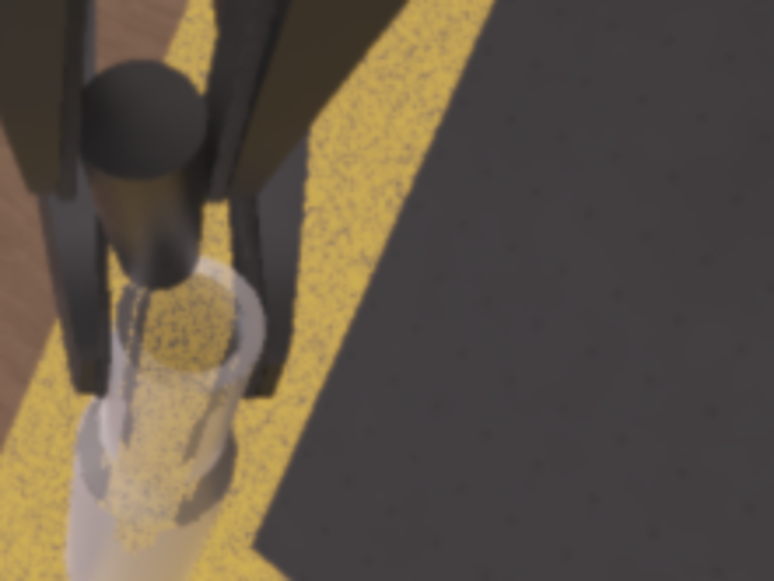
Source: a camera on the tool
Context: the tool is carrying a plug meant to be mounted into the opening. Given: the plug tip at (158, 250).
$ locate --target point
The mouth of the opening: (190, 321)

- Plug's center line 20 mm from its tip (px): (147, 178)
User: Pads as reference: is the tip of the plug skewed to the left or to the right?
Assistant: Right
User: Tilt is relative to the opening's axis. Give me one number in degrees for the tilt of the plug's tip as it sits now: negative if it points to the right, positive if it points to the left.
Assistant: -6°
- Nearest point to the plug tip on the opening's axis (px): (193, 307)
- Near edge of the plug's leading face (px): (149, 290)
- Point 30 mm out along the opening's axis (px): (225, 186)
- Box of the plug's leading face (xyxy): [116, 211, 200, 290]
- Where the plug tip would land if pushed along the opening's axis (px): (155, 265)
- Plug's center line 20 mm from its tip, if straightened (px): (176, 157)
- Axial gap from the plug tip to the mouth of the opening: 4 mm
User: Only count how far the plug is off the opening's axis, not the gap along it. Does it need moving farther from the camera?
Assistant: No.
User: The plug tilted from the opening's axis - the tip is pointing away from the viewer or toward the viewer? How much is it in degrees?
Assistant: 8° away
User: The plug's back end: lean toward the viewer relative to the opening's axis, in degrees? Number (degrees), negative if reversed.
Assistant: +8
